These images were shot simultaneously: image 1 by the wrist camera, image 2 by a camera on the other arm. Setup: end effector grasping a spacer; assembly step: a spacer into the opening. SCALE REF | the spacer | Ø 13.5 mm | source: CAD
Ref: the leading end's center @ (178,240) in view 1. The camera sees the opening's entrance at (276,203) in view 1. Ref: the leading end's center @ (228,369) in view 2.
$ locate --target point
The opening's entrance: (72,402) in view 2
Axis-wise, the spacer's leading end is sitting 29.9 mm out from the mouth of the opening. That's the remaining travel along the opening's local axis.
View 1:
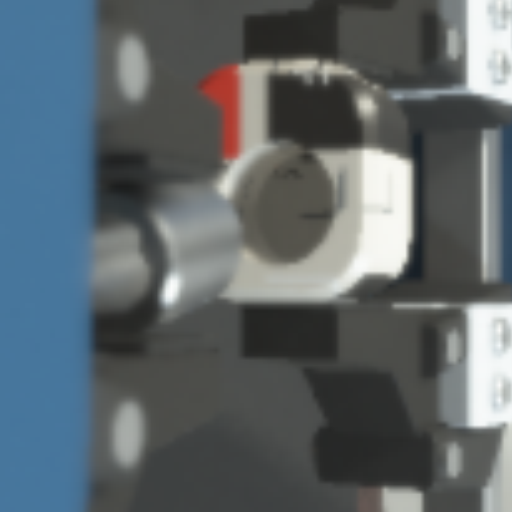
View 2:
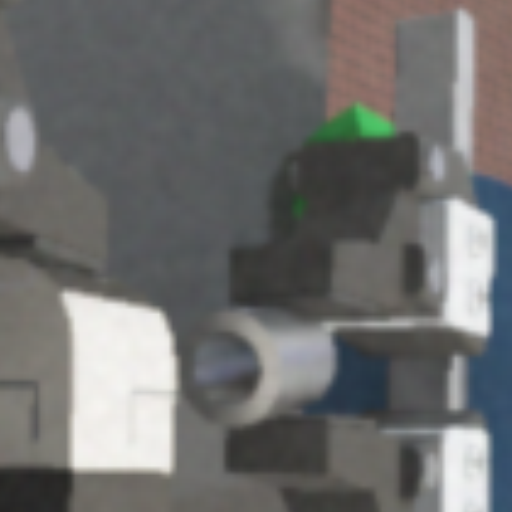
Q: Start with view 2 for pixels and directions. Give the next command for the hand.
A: Tilt the spacer's back end 10 degrees toward the bottom of the picture, pivoting on its leading end. Move the spacer 5.5 mm toward the bottom of the picture. Then push it straight in.
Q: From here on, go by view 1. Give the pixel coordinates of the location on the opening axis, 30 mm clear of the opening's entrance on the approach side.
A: (173,184)
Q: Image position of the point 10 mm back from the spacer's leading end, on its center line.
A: (133,255)
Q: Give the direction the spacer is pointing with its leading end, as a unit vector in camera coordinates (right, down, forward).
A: [0.35, -0.11, 0.93]
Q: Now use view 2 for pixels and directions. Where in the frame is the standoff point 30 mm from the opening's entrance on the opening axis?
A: (223,416)
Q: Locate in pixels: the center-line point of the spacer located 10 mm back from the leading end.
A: (266,361)
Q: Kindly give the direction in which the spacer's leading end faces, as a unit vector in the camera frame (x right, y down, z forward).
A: [-0.50, 0.12, -0.86]
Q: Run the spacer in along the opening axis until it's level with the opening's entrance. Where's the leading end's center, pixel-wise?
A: (79,346)
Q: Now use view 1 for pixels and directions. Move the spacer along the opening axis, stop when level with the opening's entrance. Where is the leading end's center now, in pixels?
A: (280,249)
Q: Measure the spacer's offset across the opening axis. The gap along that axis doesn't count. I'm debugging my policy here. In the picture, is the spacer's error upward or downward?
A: Downward
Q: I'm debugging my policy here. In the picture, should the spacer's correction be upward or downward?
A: Upward
